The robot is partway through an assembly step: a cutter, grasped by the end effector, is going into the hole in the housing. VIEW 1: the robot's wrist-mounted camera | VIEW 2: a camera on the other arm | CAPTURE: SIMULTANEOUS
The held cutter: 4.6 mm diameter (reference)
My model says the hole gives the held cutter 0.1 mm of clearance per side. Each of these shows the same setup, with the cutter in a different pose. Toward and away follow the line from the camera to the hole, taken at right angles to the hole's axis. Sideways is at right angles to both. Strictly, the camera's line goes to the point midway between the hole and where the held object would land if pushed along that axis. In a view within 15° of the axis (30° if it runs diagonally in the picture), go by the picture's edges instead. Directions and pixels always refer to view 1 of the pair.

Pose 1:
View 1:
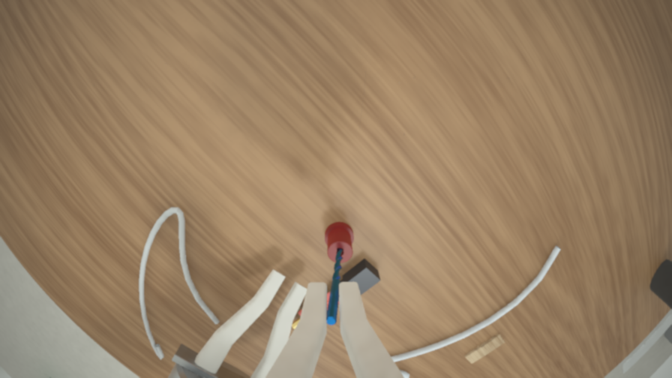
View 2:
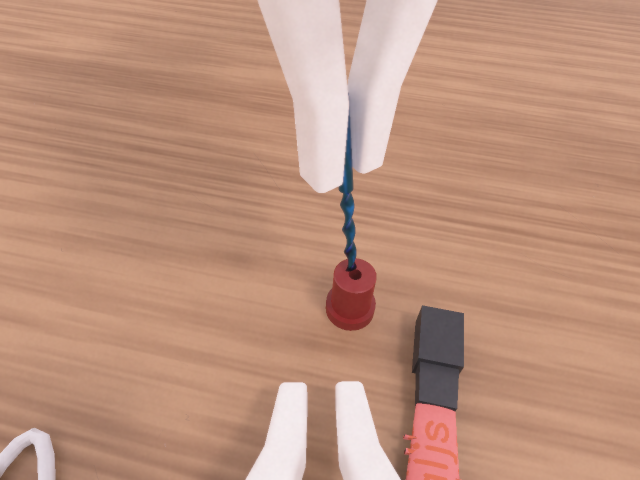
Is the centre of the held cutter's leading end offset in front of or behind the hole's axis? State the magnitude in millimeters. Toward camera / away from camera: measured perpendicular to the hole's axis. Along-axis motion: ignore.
in front, 2.7 mm
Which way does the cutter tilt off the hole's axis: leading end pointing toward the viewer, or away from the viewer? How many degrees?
away, 6°
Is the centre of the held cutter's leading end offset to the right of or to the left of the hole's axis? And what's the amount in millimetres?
right, 0.3 mm
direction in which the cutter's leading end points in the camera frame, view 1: [0.08, -0.23, 0.97]

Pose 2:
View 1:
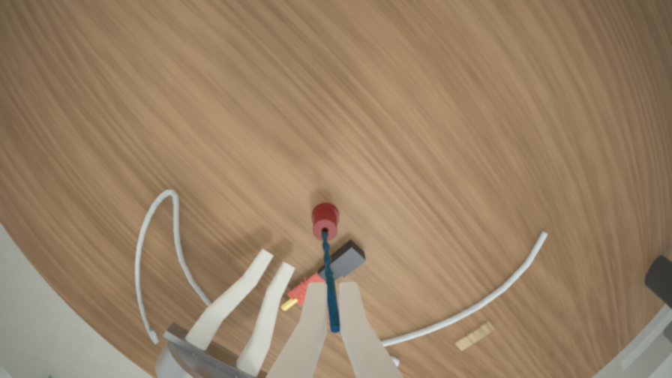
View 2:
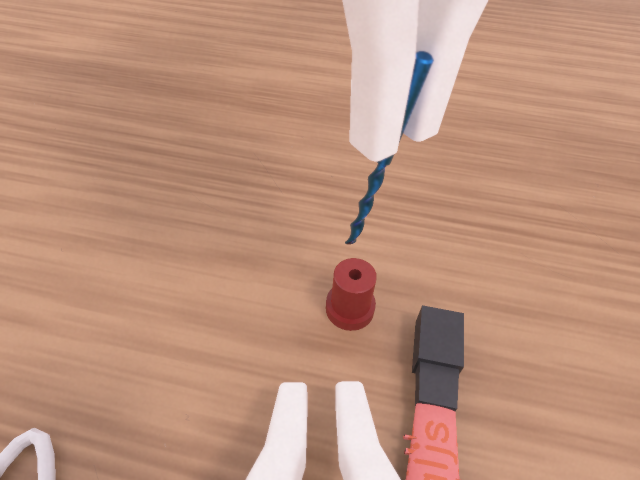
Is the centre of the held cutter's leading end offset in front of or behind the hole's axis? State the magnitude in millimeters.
in front, 5.0 mm
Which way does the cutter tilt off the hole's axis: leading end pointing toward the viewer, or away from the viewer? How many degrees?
toward, 8°
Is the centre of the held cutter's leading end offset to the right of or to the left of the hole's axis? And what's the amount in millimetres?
0.0 mm
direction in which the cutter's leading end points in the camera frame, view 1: [-0.08, -0.45, 0.89]

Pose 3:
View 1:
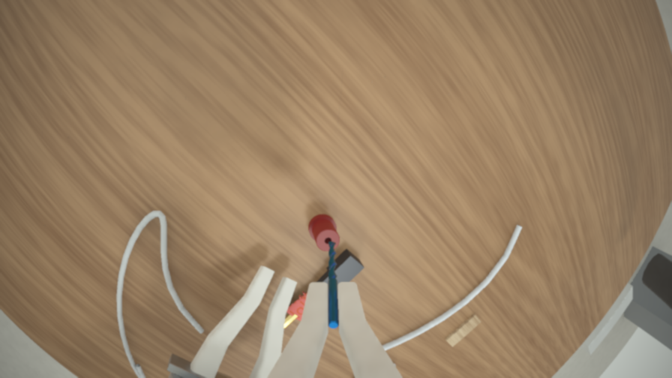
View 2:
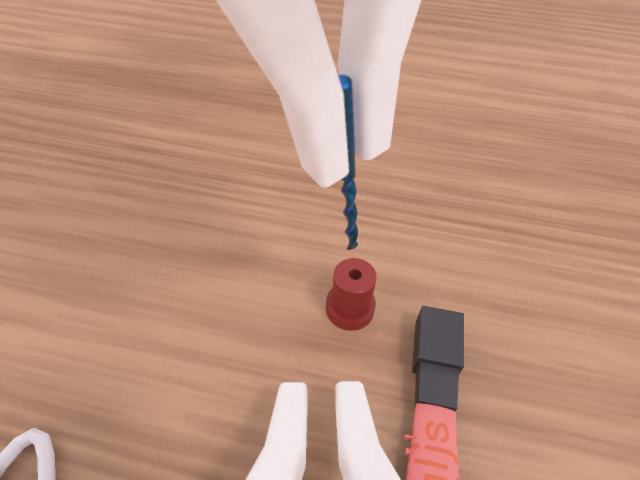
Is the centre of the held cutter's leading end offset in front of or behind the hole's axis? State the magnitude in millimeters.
in front, 3.6 mm
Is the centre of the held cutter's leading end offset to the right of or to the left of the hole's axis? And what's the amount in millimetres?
right, 1.8 mm
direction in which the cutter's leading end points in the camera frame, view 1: [-0.01, -0.32, 0.95]

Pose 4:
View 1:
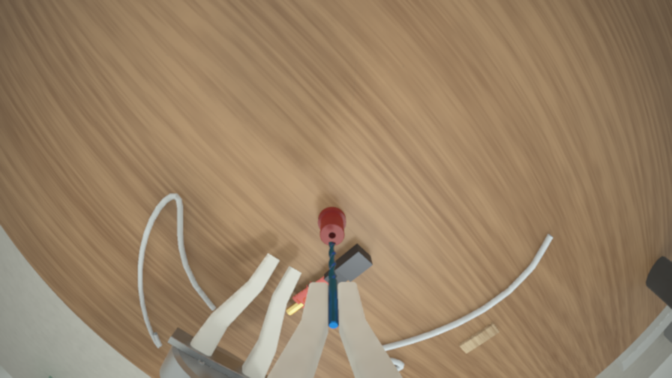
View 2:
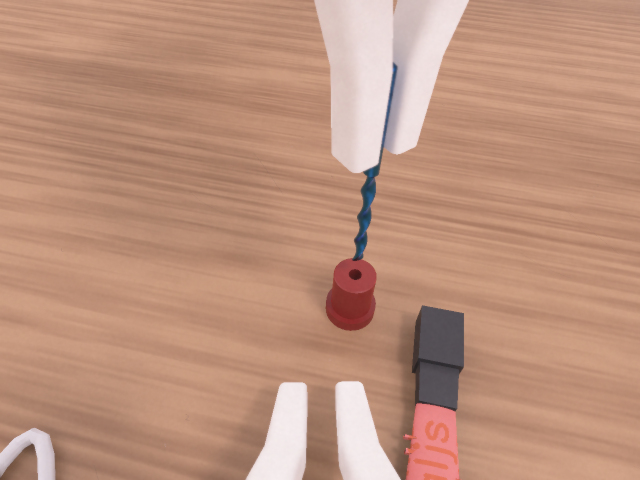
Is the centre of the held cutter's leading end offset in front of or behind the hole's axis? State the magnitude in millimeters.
0.0 mm
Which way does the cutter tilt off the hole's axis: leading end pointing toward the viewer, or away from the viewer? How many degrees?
0°
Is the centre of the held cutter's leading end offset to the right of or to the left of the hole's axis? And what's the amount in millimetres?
0.0 mm
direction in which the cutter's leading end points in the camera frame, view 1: [-0.01, -0.32, 0.95]

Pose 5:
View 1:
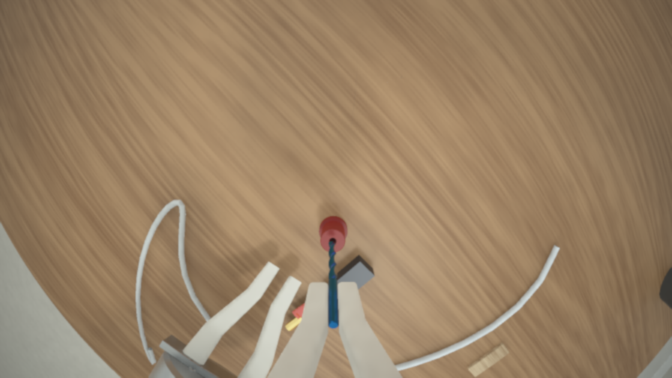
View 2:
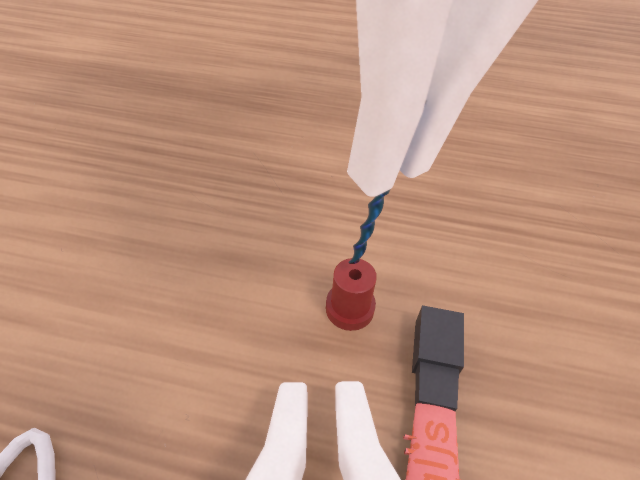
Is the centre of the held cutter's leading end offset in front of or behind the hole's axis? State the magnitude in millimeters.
in front, 1.4 mm
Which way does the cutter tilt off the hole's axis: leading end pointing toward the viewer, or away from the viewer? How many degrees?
toward, 8°
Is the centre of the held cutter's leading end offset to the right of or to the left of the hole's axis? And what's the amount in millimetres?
left, 0.2 mm
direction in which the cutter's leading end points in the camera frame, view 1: [-0.01, -0.32, 0.95]

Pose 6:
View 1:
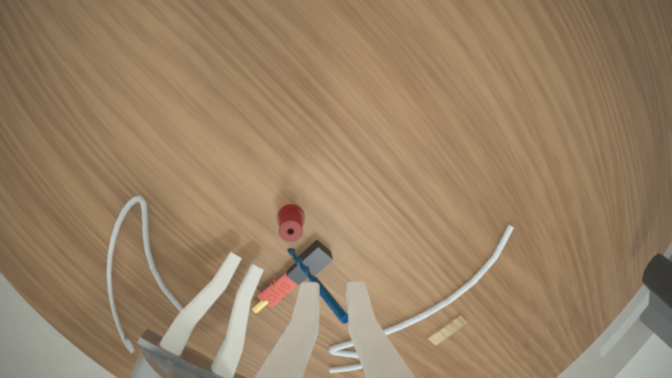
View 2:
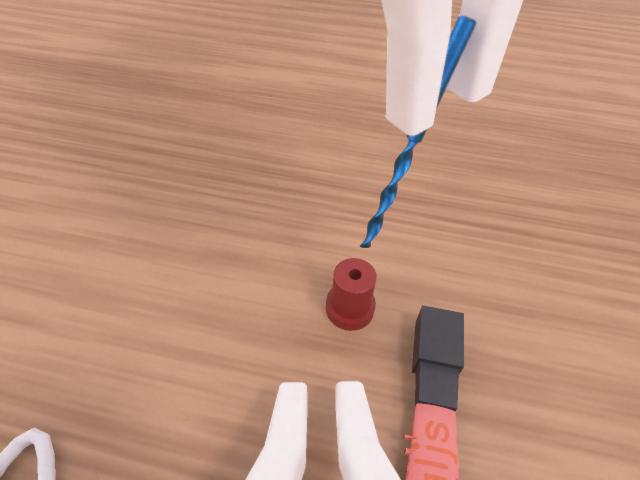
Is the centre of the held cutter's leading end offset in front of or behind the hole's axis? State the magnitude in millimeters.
behind, 2.6 mm
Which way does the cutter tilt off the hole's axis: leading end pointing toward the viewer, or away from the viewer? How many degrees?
away, 4°
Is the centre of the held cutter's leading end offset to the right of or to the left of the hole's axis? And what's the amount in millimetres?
right, 0.2 mm
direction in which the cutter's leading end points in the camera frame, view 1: [-0.43, -0.25, 0.87]
